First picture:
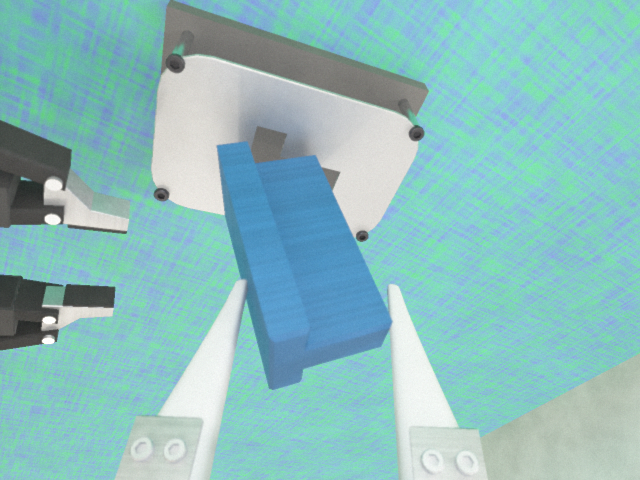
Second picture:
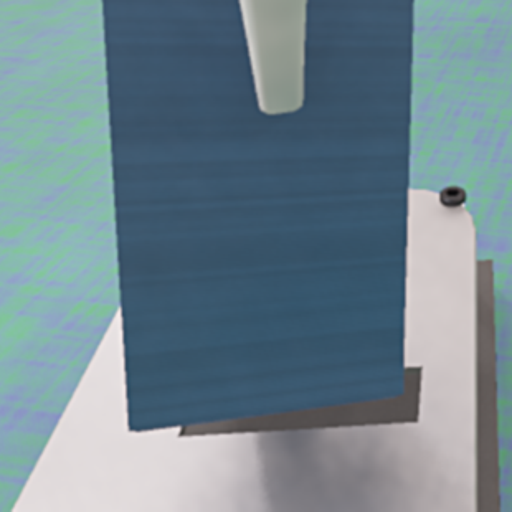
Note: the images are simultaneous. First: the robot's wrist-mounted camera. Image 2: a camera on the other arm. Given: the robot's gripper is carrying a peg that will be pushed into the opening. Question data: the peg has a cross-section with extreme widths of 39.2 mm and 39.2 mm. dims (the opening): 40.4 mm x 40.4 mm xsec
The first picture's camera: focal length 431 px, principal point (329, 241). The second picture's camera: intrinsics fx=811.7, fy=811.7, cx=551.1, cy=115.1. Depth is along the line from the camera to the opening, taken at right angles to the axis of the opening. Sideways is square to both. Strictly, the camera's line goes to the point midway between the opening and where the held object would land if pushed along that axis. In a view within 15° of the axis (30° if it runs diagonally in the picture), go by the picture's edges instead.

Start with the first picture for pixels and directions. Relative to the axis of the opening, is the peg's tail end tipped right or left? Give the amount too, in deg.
right, 15 degrees
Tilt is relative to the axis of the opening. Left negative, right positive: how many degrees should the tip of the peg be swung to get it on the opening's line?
15°
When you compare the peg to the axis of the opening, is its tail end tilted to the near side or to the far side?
far side
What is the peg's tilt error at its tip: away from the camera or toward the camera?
The tip is off by 9° toward the camera.
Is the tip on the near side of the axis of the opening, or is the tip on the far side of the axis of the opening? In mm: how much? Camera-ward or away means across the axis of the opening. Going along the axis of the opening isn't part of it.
near side, 7.8 mm
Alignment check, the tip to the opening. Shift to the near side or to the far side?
far side
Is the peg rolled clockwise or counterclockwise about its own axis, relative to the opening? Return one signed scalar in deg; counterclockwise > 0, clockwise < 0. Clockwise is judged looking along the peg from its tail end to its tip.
15
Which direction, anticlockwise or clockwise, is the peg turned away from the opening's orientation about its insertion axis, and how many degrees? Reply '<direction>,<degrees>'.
anticlockwise,15
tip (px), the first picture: (268, 174)
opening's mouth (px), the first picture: (291, 177)
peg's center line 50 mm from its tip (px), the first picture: (302, 271)
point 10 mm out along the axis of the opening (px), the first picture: (292, 190)
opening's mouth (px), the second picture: (318, 341)
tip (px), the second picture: (270, 353)
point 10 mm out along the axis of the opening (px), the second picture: (311, 302)
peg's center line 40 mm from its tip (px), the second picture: (267, 129)
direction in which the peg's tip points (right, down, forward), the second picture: [-0.07, 0.97, 0.23]
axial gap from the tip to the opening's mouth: 9.6 mm
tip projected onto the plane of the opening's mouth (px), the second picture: (279, 391)
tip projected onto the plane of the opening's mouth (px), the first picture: (268, 161)
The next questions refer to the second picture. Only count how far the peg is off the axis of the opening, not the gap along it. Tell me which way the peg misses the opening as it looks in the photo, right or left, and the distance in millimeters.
Left, 8.5 millimeters
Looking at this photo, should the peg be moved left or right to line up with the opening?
It should be moved right.
